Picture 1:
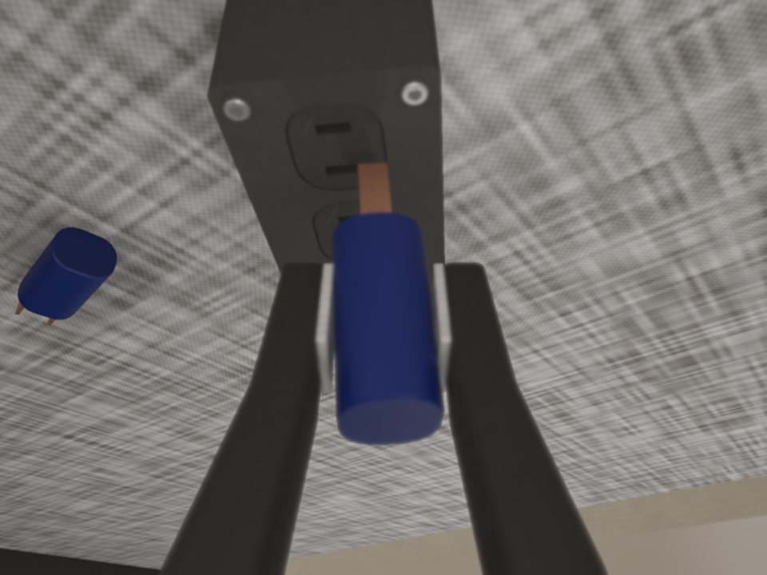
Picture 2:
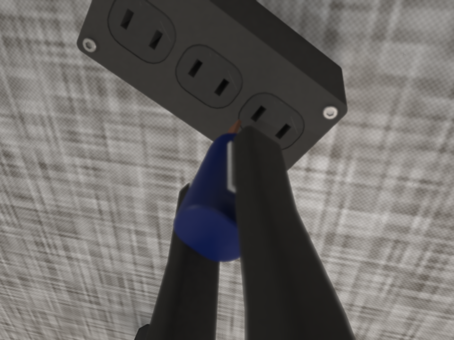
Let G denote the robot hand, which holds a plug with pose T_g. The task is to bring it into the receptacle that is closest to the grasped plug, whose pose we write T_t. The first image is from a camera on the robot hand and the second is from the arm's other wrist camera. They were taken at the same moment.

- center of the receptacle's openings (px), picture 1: (337, 149)
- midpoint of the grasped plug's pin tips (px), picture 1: (372, 184)
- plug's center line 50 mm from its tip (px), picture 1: (387, 388)
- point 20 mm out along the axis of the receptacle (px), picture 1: (336, 218)
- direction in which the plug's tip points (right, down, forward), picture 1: [-0.06, -0.83, 0.55]
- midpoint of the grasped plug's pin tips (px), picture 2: (247, 134)
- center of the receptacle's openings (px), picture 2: (270, 122)
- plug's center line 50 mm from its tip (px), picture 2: (216, 220)
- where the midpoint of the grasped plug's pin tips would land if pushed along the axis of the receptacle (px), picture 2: (249, 127)
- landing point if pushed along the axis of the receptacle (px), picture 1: (372, 164)
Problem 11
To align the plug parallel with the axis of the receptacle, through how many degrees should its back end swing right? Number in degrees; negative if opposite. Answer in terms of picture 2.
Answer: 1
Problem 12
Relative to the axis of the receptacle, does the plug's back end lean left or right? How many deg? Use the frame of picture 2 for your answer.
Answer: left, 1°
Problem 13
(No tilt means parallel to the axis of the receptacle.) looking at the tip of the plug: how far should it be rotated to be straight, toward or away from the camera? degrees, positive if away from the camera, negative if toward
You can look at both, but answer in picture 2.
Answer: +2°
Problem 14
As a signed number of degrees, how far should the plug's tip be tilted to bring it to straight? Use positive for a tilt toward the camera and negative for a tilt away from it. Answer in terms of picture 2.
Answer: -2°
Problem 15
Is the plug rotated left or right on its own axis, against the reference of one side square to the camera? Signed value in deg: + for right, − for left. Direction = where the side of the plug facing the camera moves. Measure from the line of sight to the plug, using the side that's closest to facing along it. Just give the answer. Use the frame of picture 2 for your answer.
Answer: 24
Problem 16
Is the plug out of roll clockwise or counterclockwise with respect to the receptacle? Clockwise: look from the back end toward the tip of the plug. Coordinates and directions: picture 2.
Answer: clockwise
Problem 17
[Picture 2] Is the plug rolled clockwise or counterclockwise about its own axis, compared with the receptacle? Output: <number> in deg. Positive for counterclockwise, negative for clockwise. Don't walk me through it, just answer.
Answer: -6
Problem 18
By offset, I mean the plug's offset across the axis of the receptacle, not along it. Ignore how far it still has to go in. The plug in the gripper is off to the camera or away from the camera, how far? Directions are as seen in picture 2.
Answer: Away from the camera, 4.6 mm.
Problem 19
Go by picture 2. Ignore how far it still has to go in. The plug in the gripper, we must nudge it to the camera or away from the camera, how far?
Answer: To the camera, 4.6 mm.
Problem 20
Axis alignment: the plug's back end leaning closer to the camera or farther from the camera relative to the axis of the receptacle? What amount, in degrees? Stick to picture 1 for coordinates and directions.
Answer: 0°
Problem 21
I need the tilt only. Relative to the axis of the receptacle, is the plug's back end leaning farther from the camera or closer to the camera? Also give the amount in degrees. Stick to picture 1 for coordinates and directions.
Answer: 0°
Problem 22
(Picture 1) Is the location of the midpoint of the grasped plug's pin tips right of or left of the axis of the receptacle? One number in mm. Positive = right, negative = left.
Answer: 7.9
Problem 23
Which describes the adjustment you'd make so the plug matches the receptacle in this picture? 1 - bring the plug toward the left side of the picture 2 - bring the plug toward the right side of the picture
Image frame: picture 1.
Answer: 1
